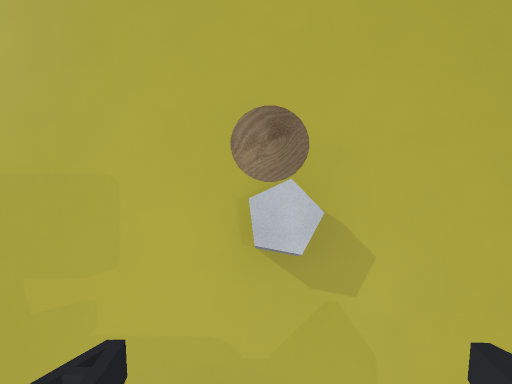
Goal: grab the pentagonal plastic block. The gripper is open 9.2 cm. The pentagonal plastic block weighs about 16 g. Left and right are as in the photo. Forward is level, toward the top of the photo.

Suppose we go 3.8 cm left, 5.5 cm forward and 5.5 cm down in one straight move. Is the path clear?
Yes
